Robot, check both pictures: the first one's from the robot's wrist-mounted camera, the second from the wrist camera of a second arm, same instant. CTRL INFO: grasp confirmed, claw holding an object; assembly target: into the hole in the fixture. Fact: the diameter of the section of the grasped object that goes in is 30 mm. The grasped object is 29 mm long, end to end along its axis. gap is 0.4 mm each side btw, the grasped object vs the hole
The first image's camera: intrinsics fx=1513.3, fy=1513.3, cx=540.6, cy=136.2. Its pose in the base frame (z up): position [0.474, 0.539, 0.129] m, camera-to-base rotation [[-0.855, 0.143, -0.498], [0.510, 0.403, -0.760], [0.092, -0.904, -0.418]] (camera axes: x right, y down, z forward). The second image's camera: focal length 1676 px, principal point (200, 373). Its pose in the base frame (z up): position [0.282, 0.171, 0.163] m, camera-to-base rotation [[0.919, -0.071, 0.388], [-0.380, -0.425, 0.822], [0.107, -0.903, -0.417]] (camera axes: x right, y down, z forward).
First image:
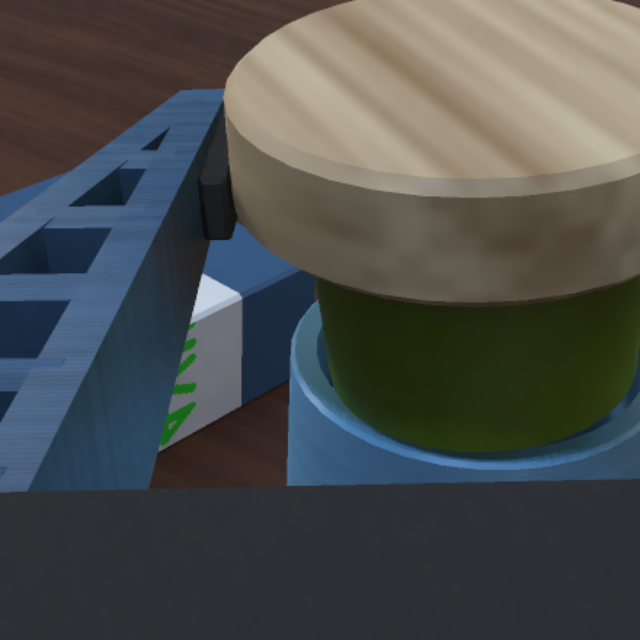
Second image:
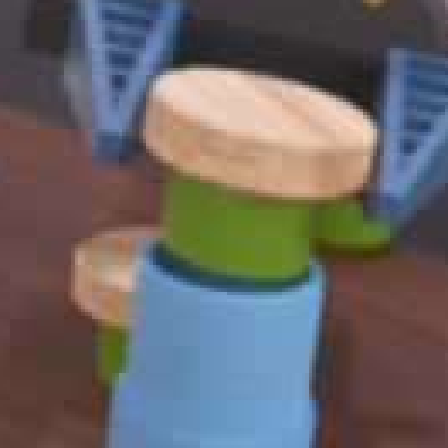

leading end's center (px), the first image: (483, 357)
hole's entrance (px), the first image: (482, 348)
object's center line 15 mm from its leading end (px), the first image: (482, 212)
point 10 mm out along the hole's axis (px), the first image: (490, 255)
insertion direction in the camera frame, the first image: [-0.09, 0.90, 0.42]
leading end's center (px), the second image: (233, 249)
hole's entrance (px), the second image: (231, 262)
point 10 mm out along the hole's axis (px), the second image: (237, 212)
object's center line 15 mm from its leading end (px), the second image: (249, 174)
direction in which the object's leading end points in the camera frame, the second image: [-0.19, 0.89, 0.41]
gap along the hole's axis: 1.4 mm
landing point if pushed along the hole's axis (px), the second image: (232, 255)
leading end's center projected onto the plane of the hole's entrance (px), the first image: (482, 370)
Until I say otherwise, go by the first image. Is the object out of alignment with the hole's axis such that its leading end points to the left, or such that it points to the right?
right
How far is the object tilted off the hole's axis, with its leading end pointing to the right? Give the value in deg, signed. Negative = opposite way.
5
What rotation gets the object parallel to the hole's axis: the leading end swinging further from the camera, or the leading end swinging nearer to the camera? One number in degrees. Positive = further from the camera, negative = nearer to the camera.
-1
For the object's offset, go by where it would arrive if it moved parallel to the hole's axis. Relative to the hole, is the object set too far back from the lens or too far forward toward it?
Too far forward toward the lens, 3.6 mm.
